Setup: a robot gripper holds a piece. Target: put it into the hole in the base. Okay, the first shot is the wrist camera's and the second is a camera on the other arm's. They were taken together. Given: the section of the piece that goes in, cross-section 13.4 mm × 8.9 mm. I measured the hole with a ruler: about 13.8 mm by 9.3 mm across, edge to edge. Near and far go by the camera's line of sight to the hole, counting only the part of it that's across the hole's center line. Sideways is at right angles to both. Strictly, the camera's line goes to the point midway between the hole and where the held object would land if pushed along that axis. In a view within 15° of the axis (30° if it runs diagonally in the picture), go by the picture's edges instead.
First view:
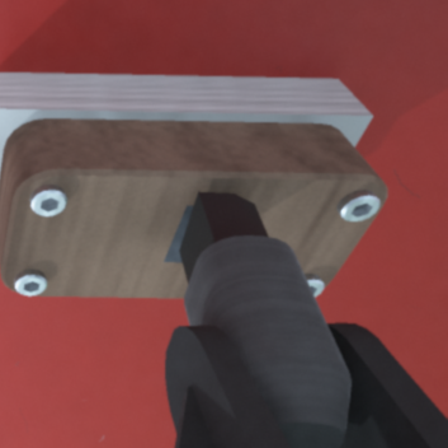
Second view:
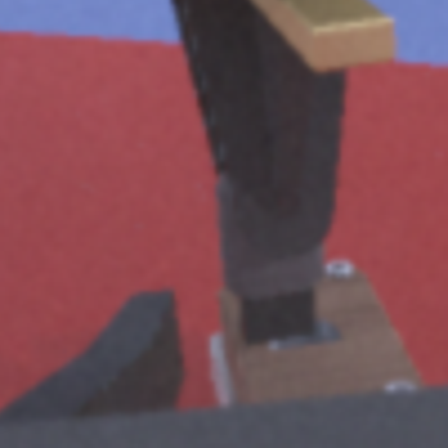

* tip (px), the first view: (216, 222)
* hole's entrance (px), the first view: (201, 235)
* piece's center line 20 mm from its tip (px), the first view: (252, 324)
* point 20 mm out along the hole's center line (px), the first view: (249, 335)
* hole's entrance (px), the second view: (303, 333)
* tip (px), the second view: (275, 327)
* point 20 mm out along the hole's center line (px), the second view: (297, 240)
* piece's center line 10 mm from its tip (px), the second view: (273, 284)
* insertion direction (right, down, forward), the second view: [0.06, 0.89, 0.45]
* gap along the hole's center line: 2.2 mm
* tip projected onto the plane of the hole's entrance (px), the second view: (276, 337)
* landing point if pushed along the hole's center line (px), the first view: (211, 213)
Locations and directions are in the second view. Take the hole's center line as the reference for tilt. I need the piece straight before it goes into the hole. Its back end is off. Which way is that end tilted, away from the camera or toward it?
Toward the camera.
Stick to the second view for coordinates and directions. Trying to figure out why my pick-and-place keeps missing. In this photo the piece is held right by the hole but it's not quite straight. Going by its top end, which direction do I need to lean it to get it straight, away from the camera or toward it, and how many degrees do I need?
Away from the camera, 7°
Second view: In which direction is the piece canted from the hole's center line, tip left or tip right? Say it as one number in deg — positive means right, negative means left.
-1
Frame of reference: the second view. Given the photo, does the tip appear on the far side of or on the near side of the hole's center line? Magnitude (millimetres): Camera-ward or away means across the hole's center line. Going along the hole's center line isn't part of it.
near side, 0.8 mm
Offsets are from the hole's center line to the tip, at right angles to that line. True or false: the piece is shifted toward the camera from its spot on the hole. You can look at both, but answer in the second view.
True
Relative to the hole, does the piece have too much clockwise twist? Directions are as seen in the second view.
No.
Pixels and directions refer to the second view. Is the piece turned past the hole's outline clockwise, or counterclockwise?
counterclockwise
